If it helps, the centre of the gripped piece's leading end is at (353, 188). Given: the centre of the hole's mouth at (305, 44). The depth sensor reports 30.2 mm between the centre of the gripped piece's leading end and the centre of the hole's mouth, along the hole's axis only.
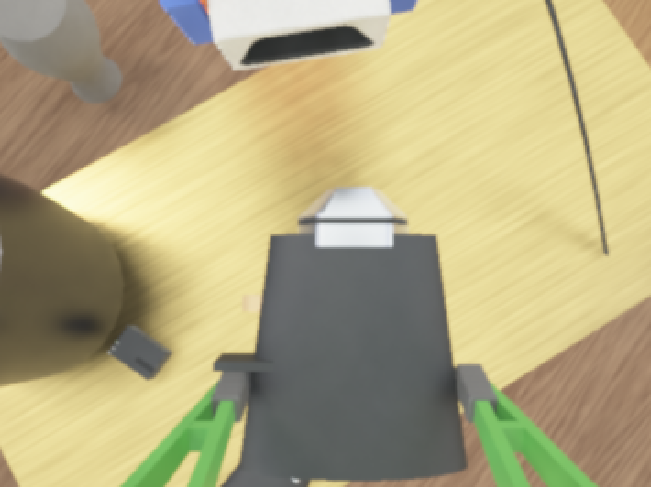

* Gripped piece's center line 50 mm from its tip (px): (353, 389)
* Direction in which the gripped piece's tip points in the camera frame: [0.00, -1.00, -0.06]
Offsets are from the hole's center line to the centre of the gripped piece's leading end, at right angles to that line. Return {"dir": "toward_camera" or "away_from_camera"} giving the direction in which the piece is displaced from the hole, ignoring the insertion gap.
{"dir": "away_from_camera"}
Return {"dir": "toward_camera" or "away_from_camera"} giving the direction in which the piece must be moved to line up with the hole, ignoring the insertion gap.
{"dir": "toward_camera"}
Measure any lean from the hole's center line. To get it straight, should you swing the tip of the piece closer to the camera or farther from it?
closer
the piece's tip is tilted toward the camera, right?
no
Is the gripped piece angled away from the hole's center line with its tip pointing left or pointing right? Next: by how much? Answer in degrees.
Right, 8.4°
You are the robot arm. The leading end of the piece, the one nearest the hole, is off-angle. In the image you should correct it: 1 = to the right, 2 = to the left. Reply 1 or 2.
2
